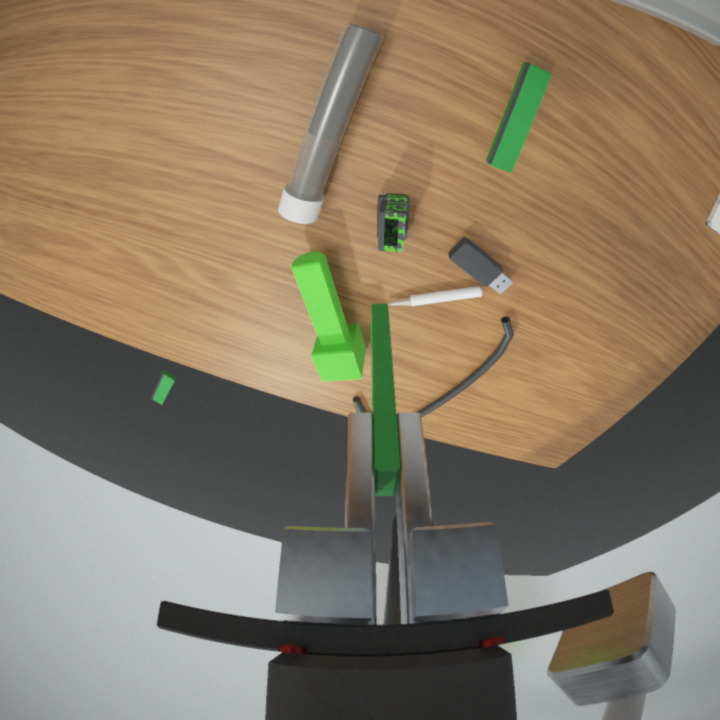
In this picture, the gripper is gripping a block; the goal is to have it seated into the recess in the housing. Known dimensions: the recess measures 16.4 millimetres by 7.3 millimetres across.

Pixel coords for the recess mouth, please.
[391, 232]
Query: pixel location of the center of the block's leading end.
[379, 319]
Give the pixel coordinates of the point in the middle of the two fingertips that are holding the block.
[383, 427]
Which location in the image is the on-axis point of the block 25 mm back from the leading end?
[381, 372]
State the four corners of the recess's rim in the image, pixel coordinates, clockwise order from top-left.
[384, 218], [398, 218], [397, 246], [383, 245]
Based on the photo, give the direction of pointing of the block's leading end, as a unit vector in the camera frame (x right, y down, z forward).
[0.00, -0.69, 0.73]
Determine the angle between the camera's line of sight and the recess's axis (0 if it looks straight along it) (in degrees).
26
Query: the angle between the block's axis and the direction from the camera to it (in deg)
38
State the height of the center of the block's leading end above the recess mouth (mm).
79
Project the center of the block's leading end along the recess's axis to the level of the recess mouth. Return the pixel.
[390, 224]
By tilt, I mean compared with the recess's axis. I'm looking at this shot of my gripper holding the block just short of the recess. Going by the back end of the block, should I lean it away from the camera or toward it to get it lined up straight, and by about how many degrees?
Away from the camera, 2°
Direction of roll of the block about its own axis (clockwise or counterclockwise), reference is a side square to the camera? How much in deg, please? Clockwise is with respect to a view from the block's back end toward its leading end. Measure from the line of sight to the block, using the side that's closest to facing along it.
4 degrees clockwise
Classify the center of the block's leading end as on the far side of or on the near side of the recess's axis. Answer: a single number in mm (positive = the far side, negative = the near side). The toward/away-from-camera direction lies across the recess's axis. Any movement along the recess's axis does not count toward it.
-5
